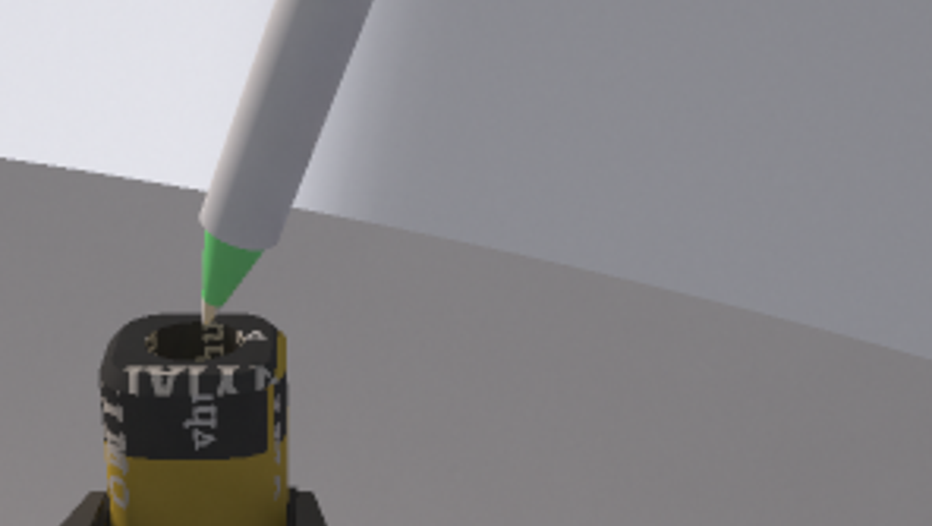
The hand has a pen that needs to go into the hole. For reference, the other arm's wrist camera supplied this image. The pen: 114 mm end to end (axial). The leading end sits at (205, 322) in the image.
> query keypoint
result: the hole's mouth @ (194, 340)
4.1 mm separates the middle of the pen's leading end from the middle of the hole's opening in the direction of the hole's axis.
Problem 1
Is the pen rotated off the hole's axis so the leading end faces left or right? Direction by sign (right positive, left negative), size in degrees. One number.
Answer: -18
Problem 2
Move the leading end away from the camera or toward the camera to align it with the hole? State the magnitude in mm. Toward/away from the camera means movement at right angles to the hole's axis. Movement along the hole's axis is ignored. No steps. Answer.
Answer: Away, 4.3 mm
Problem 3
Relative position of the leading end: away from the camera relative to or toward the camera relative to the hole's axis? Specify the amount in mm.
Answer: Toward, 4.3 mm
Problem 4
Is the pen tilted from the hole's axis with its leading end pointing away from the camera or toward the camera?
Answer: Away
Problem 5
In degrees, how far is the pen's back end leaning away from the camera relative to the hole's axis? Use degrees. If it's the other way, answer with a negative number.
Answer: -13
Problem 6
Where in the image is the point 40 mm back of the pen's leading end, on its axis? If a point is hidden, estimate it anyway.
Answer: (313, 26)
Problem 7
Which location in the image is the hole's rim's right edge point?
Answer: (243, 338)
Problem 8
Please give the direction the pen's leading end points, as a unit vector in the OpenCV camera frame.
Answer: [-0.33, 0.68, 0.66]
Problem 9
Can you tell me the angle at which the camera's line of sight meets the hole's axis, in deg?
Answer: 67°
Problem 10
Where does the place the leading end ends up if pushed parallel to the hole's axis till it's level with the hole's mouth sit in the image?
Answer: (206, 353)
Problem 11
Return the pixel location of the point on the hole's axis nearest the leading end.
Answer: (192, 310)
